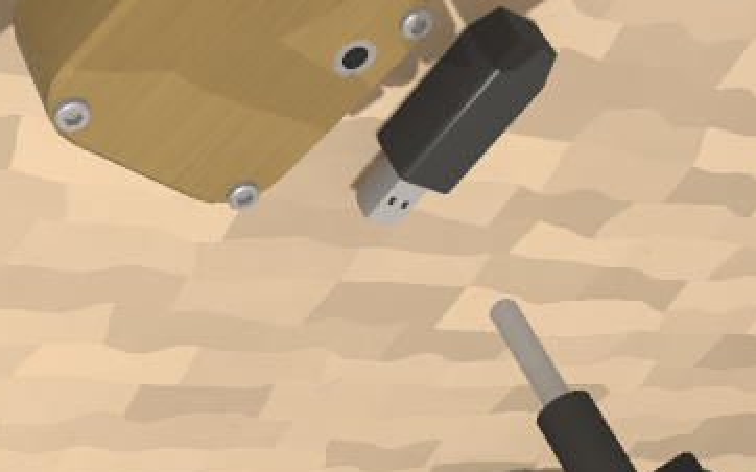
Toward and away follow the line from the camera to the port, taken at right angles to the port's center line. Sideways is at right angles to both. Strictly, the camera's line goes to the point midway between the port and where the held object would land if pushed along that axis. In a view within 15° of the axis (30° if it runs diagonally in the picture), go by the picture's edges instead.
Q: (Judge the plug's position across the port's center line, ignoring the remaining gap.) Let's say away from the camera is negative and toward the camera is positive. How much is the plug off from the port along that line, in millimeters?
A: +2.6 mm
